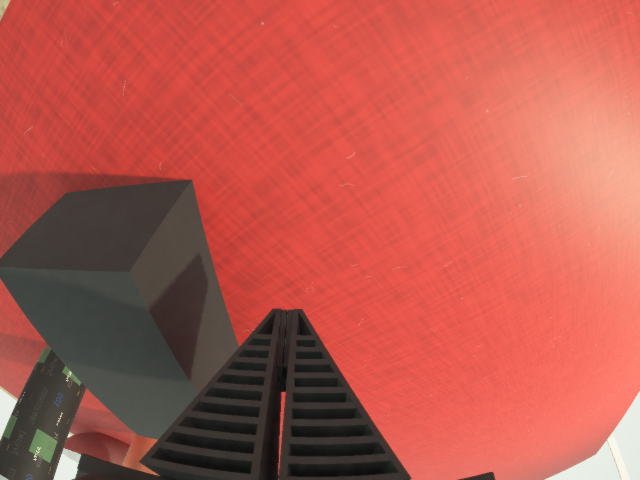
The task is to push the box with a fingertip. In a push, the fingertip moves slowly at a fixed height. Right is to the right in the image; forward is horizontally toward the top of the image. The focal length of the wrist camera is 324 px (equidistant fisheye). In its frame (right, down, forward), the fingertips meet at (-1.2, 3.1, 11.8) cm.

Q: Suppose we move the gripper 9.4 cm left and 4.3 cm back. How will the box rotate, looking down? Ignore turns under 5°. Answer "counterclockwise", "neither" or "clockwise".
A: neither

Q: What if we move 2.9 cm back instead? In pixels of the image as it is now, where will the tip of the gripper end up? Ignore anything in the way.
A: (293, 365)

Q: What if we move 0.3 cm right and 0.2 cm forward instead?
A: (297, 321)
